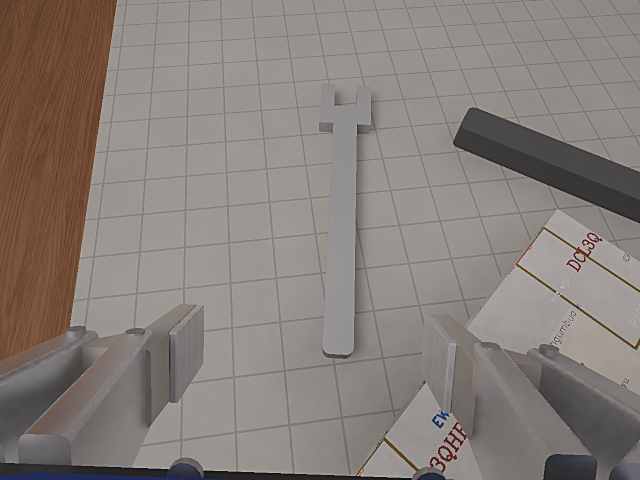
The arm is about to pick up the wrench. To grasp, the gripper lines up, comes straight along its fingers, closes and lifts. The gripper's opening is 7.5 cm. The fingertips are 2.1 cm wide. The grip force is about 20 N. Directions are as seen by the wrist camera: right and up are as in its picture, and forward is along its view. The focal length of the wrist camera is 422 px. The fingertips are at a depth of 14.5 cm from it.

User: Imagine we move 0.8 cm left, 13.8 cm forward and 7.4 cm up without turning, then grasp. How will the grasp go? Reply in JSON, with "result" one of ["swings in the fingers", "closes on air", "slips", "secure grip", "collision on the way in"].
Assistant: {"result": "secure grip"}
